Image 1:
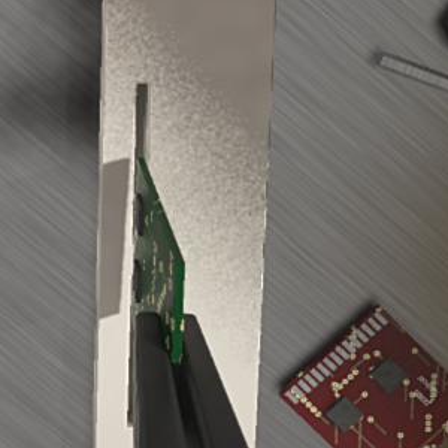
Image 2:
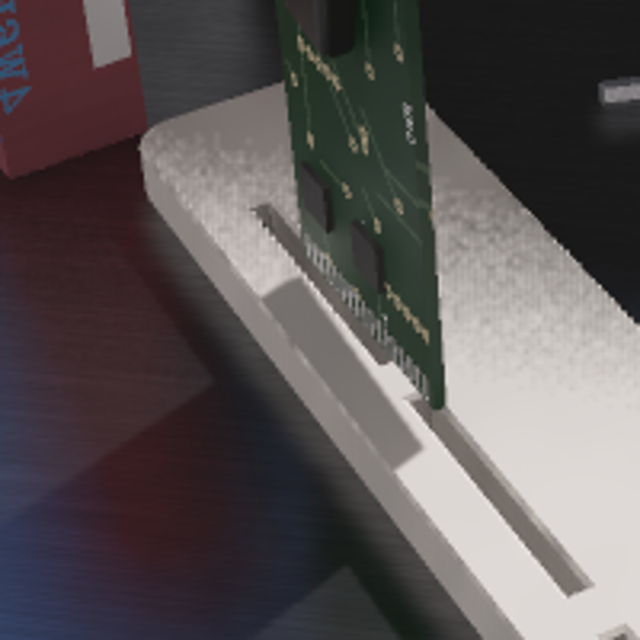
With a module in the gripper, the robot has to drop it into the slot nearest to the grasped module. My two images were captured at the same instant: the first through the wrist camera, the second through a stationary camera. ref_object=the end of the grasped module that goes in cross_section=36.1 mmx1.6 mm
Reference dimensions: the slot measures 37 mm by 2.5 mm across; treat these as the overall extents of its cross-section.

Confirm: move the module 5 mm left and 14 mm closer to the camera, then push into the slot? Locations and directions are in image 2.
No. That move goes the wrong way. Shift the module 5 mm left and 14 mm farther from the camera. Then slide it straight in.
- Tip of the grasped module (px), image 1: [137, 237]
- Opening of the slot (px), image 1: [140, 165]
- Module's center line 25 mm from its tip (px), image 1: [151, 289]
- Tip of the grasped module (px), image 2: [372, 326]
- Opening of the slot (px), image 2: [322, 277]
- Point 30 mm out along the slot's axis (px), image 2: [299, 70]
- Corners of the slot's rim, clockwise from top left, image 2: [251, 204], [269, 198], [398, 355], [379, 362]
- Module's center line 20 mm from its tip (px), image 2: [359, 185]
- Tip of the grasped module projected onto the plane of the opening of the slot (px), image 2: [374, 346]
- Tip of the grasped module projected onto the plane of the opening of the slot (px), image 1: [136, 231]
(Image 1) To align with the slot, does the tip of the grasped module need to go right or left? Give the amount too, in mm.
4 mm right
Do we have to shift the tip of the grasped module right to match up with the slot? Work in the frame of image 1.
Yes
